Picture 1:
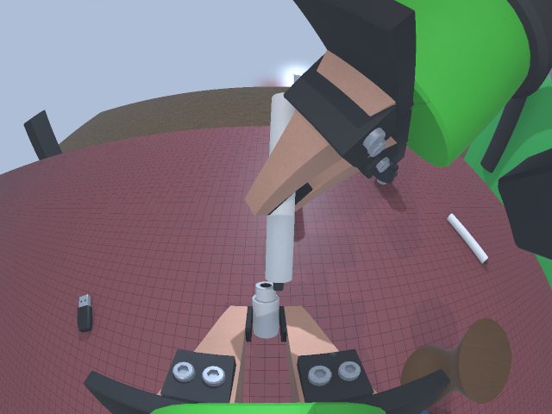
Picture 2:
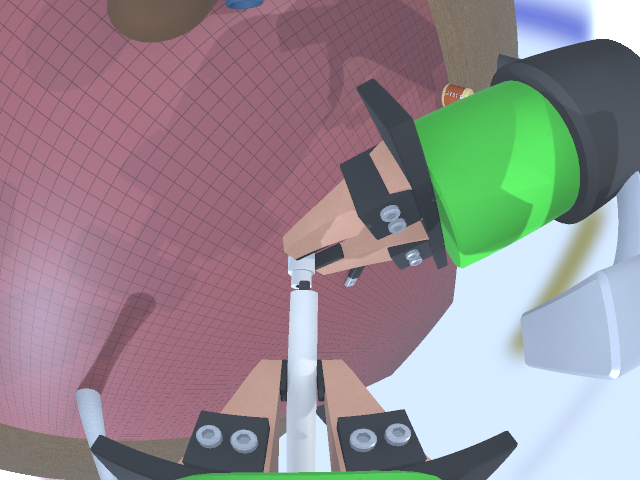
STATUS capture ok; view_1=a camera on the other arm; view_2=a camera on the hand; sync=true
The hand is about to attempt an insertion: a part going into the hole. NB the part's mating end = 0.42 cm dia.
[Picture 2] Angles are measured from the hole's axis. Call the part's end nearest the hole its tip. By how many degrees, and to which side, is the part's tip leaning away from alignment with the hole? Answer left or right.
2 degrees, right

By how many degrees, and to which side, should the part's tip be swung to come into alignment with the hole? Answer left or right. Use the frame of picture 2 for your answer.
2 degrees, left

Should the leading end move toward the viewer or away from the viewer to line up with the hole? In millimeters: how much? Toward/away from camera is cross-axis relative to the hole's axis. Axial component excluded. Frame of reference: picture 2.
Away, 7 mm

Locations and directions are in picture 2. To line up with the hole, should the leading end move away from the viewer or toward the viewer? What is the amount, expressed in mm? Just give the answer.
Away, 7 mm

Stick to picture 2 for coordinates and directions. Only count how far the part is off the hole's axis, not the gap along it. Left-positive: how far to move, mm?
1 mm

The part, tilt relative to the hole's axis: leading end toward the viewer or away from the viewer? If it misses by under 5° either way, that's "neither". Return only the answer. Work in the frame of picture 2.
neither
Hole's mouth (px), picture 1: [265, 285]
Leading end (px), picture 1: [278, 289]
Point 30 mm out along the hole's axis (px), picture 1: [265, 213]
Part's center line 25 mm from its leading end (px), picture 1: [280, 227]
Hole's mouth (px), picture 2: [301, 286]
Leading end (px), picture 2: [304, 281]
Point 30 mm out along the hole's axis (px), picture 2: [301, 360]
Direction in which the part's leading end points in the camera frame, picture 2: [0.01, -0.88, 0.47]
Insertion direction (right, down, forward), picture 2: [-0.02, -0.88, 0.47]
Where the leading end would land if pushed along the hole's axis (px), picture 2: [304, 281]
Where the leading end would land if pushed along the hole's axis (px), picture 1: [278, 289]
